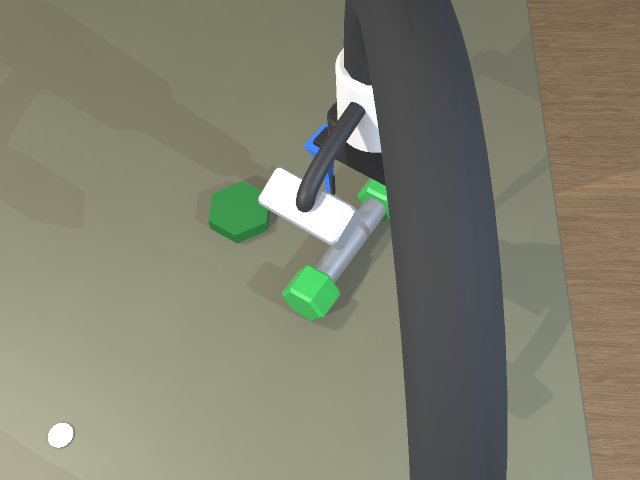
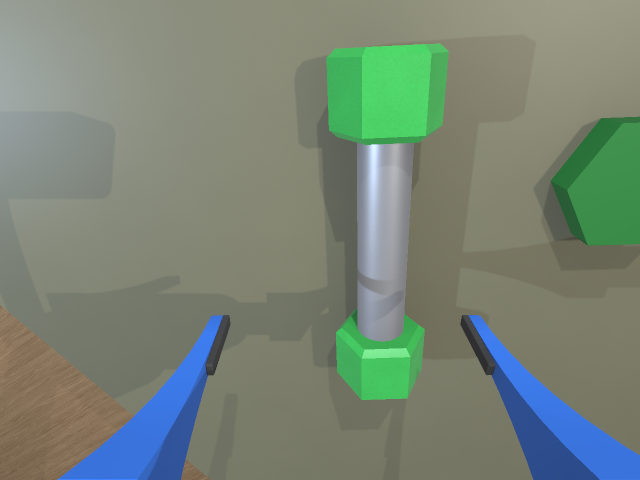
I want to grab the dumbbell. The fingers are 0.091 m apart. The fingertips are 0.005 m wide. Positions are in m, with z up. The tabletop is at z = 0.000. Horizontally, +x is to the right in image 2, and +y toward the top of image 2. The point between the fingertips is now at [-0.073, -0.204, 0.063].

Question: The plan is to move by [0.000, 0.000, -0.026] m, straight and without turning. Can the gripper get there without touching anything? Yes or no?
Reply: Yes

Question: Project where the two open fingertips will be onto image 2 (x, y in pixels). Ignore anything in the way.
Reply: [241, 284] and [442, 284]

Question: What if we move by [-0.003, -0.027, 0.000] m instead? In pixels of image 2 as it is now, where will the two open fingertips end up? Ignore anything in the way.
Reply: [229, 371] and [443, 371]

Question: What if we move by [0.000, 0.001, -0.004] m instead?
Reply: [232, 310] and [458, 310]

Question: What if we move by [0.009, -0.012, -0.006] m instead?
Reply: [256, 334] and [471, 334]

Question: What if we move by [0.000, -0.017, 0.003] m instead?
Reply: [232, 358] and [456, 358]
